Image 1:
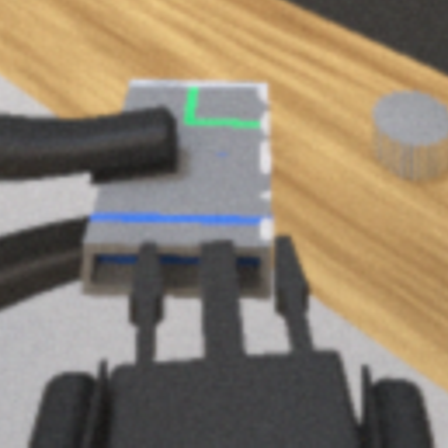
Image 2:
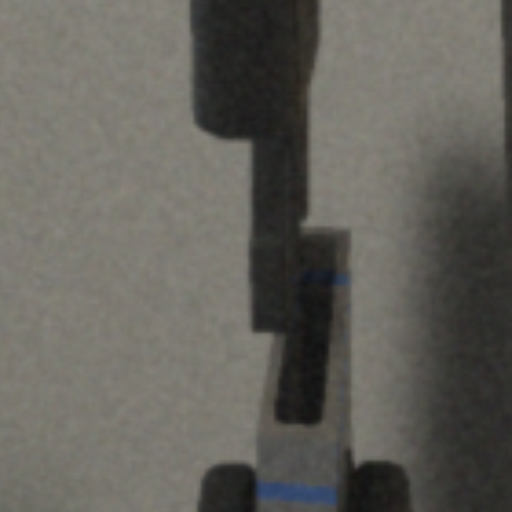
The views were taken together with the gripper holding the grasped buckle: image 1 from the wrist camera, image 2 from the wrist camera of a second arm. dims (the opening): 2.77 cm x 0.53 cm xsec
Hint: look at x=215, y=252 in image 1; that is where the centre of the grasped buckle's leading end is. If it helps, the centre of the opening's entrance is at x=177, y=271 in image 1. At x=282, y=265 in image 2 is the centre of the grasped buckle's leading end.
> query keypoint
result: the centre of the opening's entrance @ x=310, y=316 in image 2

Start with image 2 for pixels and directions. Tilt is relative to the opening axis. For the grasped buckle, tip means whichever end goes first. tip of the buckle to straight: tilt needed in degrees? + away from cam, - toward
+6°

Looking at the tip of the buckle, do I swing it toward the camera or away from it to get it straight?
Away

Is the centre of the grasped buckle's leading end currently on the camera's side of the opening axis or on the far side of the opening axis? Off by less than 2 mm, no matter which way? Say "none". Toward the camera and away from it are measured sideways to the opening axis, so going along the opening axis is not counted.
far side

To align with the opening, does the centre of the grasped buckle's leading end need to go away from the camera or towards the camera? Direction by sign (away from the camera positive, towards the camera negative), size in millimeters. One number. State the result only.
-6.6

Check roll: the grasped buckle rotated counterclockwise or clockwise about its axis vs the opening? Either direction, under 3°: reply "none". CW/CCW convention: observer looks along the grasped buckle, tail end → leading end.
none

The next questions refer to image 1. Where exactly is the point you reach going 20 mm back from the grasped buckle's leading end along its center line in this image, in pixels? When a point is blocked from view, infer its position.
x=224, y=361

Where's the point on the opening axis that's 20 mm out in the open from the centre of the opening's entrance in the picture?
x=163, y=383

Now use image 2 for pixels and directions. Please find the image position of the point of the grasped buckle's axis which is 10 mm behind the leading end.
x=282, y=185

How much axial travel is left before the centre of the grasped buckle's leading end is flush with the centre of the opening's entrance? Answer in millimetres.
1.4 mm

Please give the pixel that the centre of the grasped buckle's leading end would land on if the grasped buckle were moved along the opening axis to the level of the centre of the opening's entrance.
x=282, y=275

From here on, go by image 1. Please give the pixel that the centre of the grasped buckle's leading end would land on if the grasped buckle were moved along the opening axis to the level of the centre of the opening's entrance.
x=216, y=245

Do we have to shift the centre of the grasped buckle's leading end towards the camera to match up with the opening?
no

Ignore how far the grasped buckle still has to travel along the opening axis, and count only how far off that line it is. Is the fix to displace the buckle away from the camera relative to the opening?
Yes
